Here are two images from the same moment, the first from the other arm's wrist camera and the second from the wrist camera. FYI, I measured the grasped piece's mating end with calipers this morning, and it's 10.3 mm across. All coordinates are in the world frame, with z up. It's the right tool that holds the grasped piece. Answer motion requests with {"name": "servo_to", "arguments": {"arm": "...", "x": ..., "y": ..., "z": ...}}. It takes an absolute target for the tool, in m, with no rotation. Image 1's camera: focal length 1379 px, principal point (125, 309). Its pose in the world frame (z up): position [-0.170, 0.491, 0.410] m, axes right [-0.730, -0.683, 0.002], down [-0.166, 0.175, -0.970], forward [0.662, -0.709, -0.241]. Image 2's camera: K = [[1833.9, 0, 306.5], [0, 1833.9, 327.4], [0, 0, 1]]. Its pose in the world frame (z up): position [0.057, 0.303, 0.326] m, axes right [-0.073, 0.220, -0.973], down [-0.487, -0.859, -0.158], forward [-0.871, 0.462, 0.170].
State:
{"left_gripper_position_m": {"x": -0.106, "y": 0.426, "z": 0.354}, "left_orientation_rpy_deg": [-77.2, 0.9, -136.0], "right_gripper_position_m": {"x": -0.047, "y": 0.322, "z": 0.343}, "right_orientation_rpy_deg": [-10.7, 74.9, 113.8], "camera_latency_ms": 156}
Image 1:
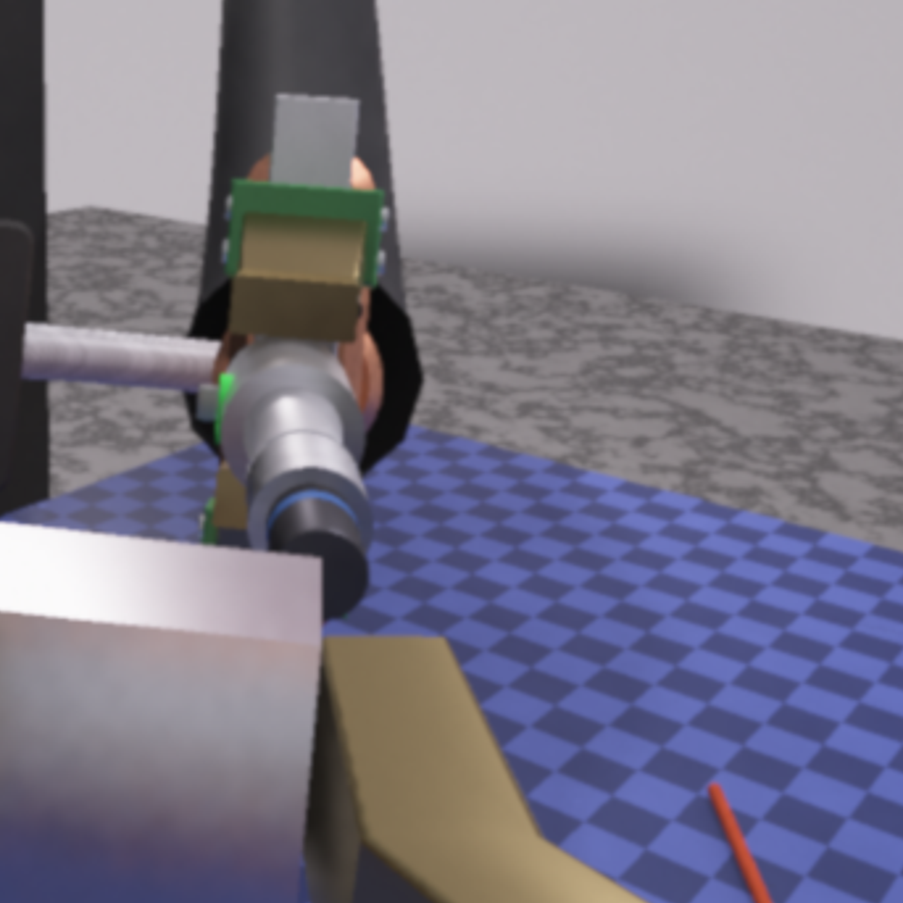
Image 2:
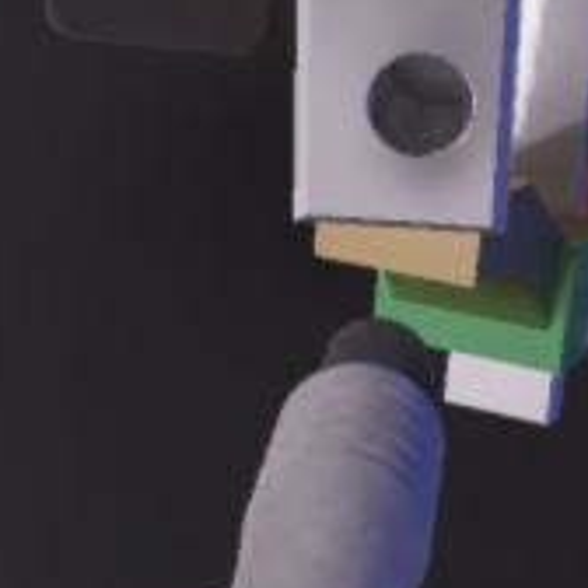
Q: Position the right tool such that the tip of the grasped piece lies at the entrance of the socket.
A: {"name": "servo_to", "arguments": {"arm": "right", "x": -0.051, "y": 0.355, "z": 0.346}}
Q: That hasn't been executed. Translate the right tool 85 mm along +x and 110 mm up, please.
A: {"name": "servo_to", "arguments": {"arm": "right", "x": 0.038, "y": 0.322, "z": 0.453}}
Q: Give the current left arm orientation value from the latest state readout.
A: [-77.2, 0.9, -136.0]
